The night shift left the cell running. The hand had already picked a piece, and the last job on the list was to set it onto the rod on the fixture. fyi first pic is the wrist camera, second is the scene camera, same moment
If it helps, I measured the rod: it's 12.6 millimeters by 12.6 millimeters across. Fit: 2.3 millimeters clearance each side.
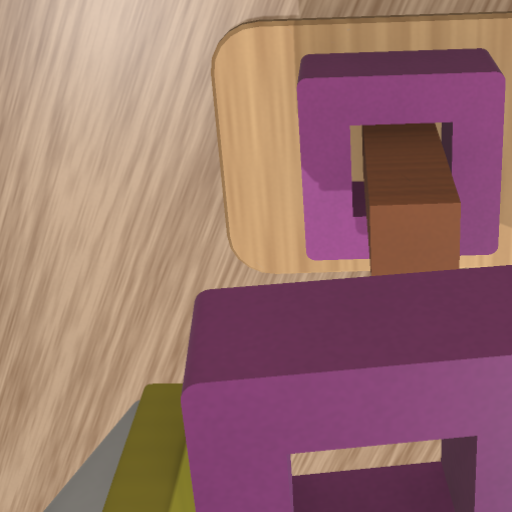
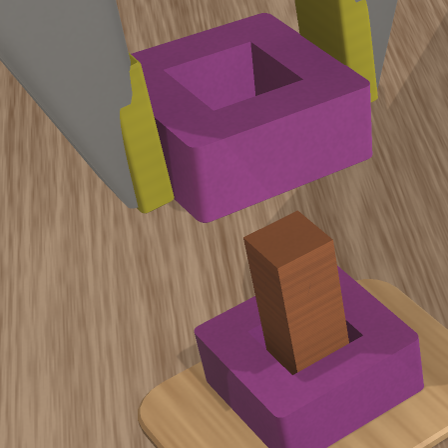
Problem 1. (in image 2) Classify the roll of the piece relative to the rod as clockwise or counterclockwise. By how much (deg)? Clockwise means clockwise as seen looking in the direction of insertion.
0°
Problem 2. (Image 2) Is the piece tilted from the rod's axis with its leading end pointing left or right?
left
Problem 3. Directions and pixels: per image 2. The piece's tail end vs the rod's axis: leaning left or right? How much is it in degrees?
5° right
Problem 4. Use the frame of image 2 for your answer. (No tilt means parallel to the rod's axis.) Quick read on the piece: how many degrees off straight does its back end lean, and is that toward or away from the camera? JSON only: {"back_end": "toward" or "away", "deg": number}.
{"back_end": "away", "deg": 2}
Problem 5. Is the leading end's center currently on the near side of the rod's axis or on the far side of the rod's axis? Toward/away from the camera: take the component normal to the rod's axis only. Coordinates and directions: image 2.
near side
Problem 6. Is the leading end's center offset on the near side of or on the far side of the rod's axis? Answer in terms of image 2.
near side
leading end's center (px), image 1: (365, 408)
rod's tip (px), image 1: (415, 244)
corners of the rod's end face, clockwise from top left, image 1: (369, 205), (460, 202), (459, 281), (371, 283)
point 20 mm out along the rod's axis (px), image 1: (431, 330)
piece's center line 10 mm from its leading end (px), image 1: (377, 479)
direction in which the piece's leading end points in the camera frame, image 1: [-0.10, -0.36, 0.93]
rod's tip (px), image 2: (288, 238)
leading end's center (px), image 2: (240, 147)
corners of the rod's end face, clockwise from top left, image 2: (243, 237), (297, 210), (333, 239), (277, 268)
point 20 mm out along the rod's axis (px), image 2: (272, 154)
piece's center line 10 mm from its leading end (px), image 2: (235, 97)
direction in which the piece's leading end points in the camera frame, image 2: [-0.02, 0.82, 0.57]
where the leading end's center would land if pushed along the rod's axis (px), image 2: (264, 268)
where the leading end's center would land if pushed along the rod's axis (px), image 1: (358, 273)
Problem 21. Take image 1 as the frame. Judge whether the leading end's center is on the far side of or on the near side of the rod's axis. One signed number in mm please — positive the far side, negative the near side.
3.8
